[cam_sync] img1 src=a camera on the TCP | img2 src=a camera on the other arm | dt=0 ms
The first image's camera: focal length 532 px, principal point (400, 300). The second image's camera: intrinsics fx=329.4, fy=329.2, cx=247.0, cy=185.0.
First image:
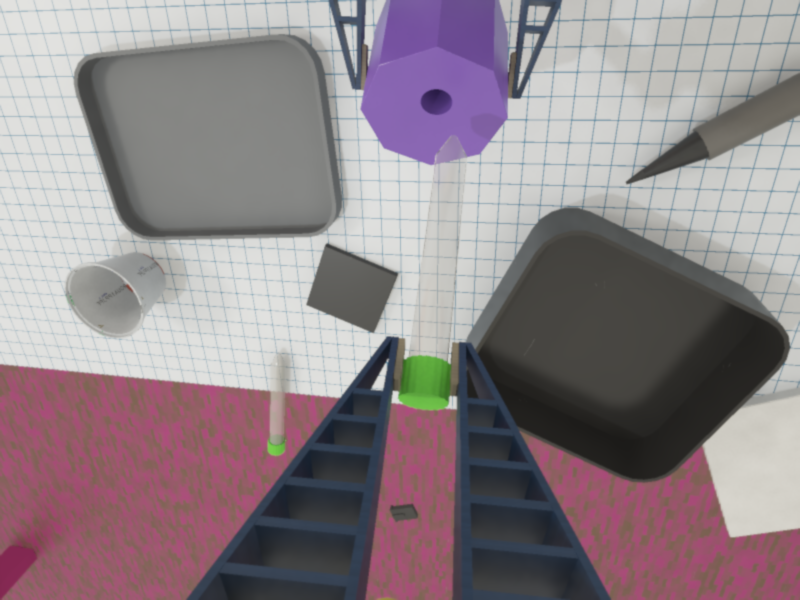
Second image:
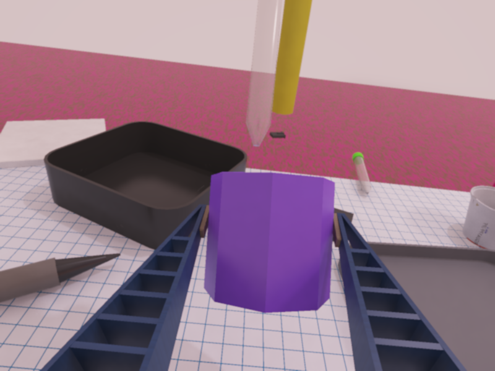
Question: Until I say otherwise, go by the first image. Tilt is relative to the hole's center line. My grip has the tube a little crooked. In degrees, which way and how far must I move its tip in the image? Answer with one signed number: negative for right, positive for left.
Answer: 2.1°
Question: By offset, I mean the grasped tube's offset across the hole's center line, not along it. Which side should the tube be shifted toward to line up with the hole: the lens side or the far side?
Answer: the lens side
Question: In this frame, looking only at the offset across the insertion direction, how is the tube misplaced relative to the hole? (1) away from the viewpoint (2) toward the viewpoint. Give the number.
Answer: 1
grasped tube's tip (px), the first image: (453, 138)
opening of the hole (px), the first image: (436, 102)
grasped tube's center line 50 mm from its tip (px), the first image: (439, 259)
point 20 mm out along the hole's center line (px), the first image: (432, 144)
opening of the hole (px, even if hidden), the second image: (270, 177)
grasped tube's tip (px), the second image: (256, 145)
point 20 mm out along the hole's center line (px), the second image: (273, 130)
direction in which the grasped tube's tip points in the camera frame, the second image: [-0.10, 0.99, -0.06]
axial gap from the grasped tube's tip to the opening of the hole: 1.36 cm
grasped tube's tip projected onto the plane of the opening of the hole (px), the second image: (254, 177)
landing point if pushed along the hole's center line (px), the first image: (455, 110)
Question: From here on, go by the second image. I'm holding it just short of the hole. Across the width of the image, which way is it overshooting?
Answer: To the left.
